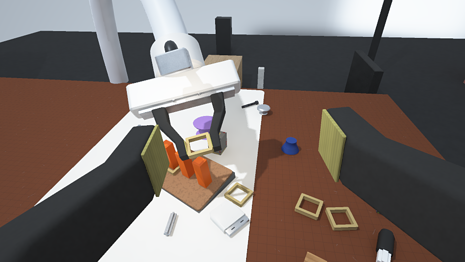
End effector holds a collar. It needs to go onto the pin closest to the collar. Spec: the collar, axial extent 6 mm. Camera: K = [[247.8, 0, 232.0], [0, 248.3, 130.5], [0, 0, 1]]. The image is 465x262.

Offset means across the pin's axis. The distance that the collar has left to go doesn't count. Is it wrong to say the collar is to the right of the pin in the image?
No
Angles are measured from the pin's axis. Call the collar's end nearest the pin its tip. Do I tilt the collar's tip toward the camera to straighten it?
Yes.
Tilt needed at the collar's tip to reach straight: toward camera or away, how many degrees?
Toward, 6°
